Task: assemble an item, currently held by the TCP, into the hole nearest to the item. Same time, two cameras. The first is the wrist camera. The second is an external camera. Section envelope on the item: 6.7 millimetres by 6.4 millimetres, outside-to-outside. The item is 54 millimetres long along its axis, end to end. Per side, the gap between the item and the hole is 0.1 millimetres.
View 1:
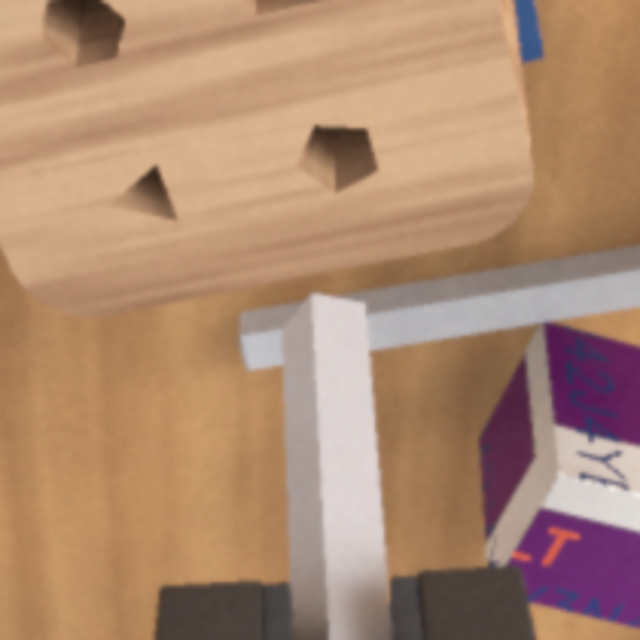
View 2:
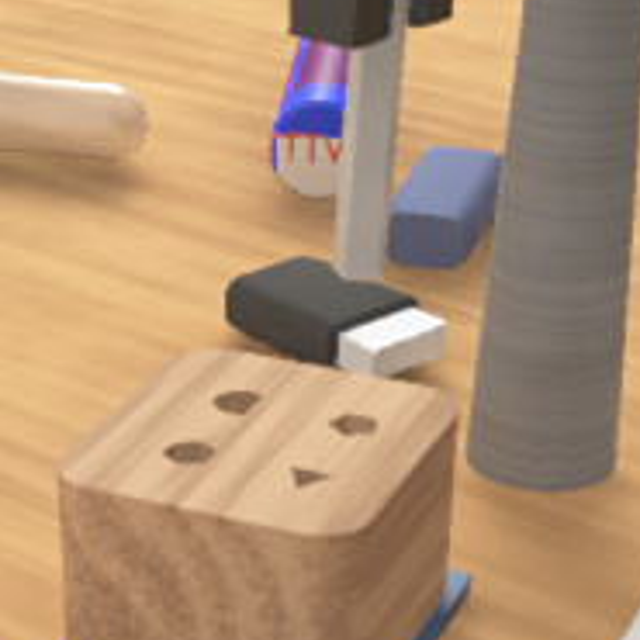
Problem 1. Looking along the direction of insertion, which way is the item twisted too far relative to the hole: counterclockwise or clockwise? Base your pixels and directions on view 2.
clockwise

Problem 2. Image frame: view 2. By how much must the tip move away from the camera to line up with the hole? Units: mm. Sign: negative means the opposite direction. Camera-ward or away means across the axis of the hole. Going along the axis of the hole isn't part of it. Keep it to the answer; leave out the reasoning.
1

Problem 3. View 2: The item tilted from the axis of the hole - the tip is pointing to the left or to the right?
Left

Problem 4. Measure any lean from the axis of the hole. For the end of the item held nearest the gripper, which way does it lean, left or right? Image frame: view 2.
right
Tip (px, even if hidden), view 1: [328, 322]
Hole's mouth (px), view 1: [338, 157]
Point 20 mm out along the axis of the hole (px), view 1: [336, 308]
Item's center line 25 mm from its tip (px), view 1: [342, 567]
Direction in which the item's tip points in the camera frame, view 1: [-0.04, -0.73, 0.69]
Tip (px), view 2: [358, 274]
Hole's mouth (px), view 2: [354, 424]
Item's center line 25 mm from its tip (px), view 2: [375, 76]
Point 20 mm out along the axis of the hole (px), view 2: [360, 283]
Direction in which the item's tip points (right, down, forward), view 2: [-0.06, 0.84, 0.54]
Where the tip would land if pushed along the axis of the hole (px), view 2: [352, 426]
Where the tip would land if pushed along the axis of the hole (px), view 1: [330, 158]

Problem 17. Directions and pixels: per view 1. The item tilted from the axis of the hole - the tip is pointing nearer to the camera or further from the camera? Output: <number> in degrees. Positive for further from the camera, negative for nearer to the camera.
-1.1

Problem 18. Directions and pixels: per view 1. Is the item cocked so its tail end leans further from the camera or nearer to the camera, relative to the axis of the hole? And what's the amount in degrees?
Further, 1.1°
